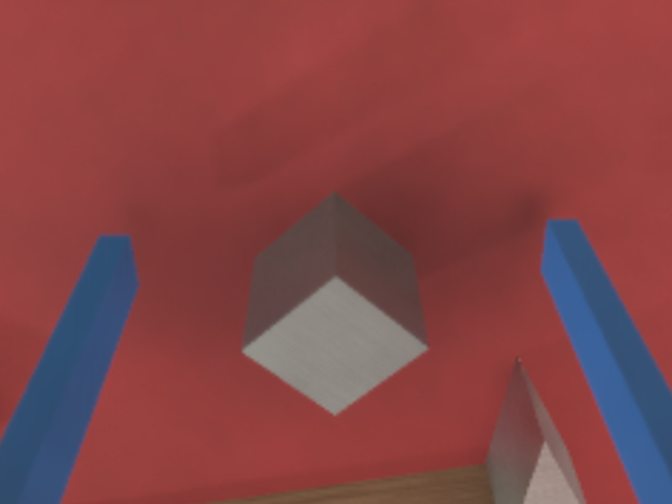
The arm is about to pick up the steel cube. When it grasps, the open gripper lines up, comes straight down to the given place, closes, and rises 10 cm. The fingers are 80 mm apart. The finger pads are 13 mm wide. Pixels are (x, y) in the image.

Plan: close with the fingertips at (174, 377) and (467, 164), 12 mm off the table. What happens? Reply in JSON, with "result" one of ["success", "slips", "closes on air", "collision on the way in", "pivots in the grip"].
{"result": "success"}
